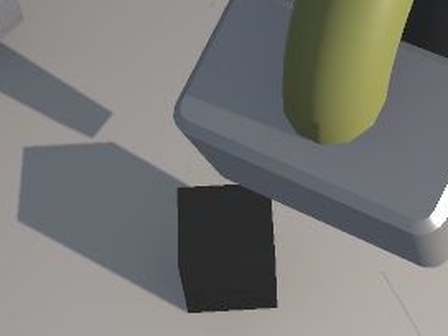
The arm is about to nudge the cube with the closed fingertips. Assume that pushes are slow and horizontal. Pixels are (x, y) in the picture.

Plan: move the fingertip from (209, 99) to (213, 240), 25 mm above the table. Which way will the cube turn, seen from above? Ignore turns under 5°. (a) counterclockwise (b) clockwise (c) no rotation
a
